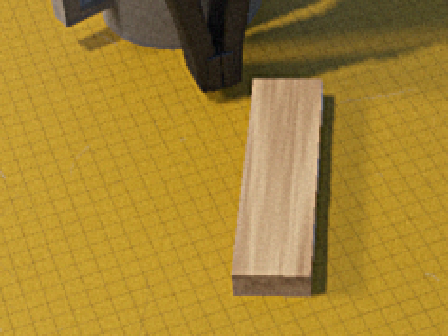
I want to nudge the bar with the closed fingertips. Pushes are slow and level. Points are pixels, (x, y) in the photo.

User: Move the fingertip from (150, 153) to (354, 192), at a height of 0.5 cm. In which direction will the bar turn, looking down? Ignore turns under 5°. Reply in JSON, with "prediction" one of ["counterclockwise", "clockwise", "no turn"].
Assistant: {"prediction": "clockwise"}
